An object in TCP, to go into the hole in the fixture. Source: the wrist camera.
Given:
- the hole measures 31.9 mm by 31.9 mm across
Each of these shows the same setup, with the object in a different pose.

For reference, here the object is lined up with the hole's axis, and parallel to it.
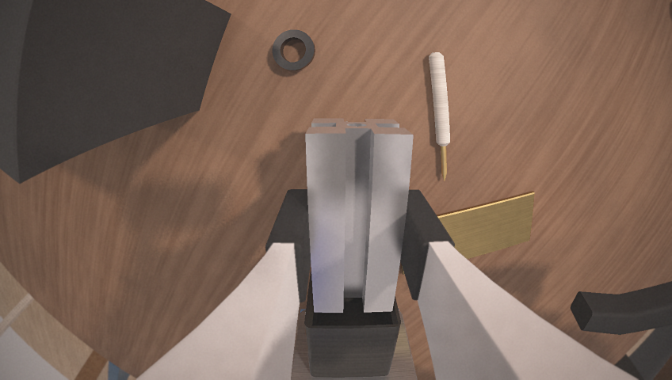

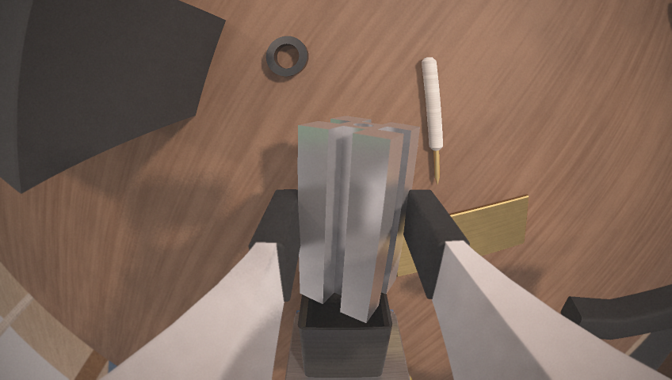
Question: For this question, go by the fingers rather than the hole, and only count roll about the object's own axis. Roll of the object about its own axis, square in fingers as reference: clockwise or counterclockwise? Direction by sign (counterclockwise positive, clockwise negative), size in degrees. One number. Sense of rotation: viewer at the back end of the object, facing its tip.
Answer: -30.7
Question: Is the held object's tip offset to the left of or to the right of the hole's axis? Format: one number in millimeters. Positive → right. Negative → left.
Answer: 2.3
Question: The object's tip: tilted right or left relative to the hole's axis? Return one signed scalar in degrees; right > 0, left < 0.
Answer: -2.6
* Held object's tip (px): [350, 287]
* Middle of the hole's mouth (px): [344, 297]
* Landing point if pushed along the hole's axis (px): [349, 299]
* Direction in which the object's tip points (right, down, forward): [-0.04, 0.92, 0.38]

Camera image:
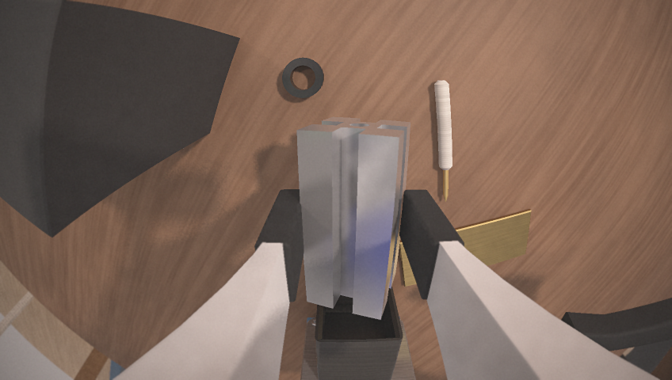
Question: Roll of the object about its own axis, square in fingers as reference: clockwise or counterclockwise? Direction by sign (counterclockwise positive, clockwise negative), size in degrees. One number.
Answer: -19.9
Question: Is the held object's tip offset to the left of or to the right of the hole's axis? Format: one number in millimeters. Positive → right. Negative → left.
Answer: -2.1
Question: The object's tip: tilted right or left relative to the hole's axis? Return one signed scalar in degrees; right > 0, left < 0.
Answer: 0.3
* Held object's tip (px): [354, 287]
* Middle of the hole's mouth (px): [357, 310]
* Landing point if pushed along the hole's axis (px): [352, 314]
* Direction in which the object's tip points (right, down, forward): [0.00, 0.92, 0.38]

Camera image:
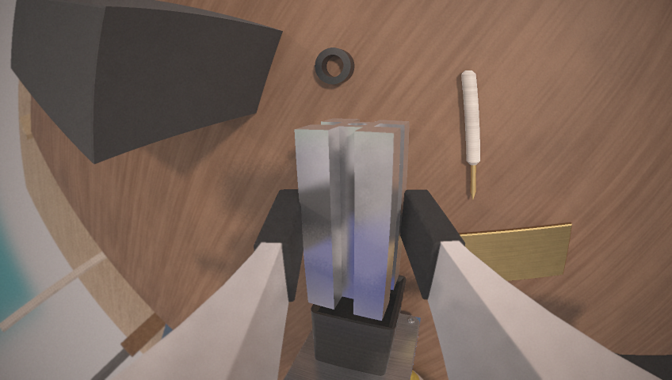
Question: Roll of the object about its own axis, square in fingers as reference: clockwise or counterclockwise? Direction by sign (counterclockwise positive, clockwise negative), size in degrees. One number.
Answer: -21.9
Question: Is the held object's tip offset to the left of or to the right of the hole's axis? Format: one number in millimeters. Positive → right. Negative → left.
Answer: -2.6
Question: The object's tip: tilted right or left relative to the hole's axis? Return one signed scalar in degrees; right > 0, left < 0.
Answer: 1.5
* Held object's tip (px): [356, 288]
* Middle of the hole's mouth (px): [361, 293]
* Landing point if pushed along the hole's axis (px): [355, 308]
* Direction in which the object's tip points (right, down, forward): [0.03, 0.94, 0.35]

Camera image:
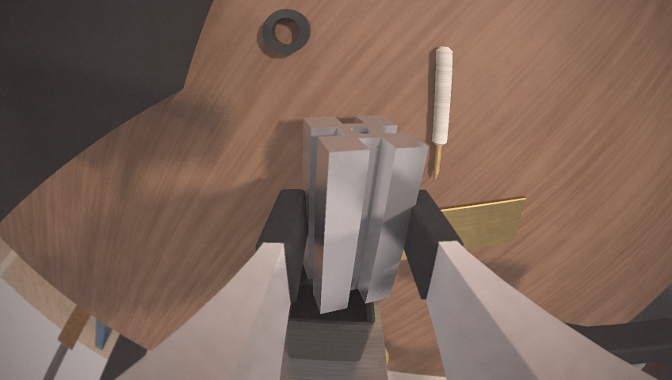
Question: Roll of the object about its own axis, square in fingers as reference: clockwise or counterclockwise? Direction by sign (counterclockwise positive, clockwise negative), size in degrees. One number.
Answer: 18.3
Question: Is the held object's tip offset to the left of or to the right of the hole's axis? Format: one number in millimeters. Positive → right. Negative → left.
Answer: 5.5
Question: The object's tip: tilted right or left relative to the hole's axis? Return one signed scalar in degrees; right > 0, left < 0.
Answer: 1.1
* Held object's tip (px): [344, 279]
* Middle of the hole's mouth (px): [330, 287]
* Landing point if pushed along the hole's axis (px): [342, 286]
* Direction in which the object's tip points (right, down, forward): [-0.06, 0.85, 0.52]

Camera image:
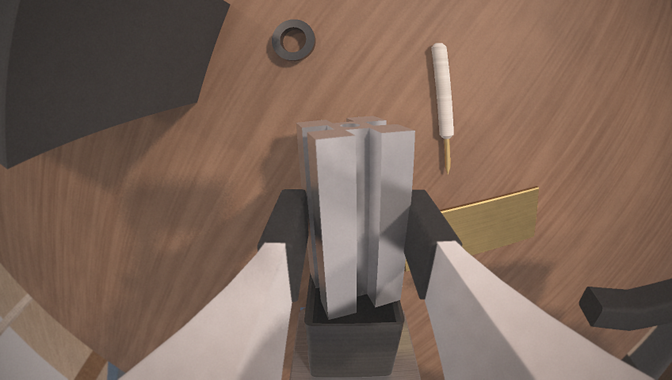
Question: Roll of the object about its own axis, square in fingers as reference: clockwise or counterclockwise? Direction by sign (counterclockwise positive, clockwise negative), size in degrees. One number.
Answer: 17.5
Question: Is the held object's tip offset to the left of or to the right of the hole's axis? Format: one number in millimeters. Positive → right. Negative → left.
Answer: -0.3
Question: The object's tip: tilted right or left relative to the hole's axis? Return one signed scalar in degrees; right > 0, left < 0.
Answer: 2.0
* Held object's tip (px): [352, 286]
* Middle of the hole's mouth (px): [353, 292]
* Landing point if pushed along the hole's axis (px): [352, 287]
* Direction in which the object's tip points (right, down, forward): [0.04, 0.92, 0.40]

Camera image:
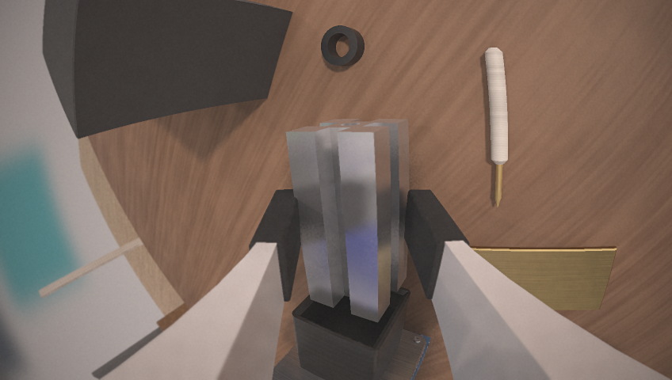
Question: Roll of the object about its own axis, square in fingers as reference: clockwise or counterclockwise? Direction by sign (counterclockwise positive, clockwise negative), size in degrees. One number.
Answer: -31.2
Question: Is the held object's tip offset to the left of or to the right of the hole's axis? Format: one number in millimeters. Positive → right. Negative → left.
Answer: 2.2
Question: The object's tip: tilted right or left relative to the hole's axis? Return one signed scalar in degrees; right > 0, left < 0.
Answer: 4.8
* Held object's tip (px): [360, 288]
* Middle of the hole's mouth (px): [354, 303]
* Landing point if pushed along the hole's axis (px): [359, 294]
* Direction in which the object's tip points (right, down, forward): [0.08, 0.94, 0.34]
